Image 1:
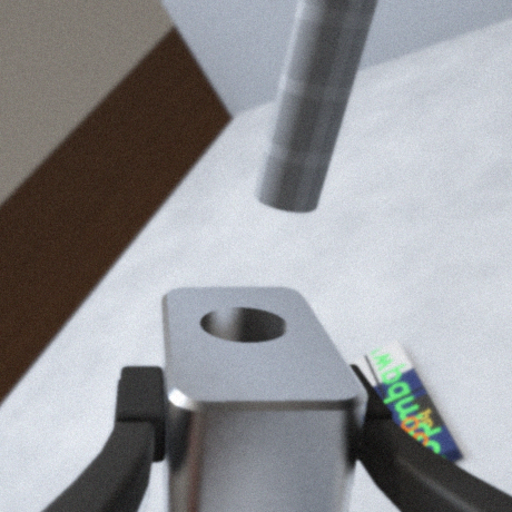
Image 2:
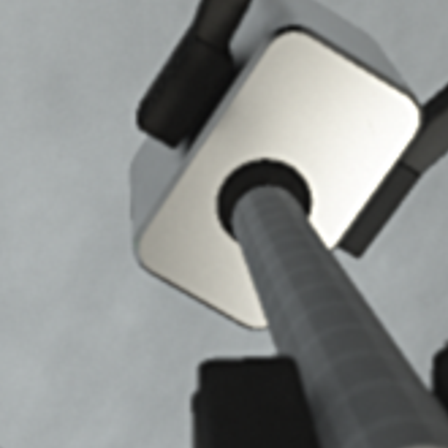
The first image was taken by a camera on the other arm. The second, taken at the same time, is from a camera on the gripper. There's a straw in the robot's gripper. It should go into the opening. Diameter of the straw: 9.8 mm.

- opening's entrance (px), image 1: (243, 323)
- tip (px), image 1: (285, 200)
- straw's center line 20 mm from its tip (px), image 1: (322, 59)
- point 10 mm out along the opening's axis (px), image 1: (247, 269)
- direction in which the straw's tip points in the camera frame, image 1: [-0.13, 0.83, 0.55]
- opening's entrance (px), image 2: (264, 204)
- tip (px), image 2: (267, 221)
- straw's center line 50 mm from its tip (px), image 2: (304, 293)
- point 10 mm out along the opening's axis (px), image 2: (271, 227)
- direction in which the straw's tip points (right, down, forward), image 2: [0.01, -0.16, 0.99]
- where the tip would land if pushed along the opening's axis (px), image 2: (253, 170)
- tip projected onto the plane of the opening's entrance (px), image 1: (273, 332)
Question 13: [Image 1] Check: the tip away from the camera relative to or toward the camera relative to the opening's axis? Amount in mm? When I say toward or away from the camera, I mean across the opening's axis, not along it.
toward, 3 mm
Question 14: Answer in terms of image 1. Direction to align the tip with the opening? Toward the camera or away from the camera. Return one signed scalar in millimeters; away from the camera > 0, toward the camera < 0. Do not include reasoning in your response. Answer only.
3
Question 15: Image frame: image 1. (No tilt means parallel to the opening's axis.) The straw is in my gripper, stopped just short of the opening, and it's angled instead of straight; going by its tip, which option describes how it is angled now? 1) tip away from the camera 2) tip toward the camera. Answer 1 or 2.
1
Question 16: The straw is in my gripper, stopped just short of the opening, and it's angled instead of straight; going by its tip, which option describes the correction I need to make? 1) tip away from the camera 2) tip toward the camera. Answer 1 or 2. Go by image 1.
2
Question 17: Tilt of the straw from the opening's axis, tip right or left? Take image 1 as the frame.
left
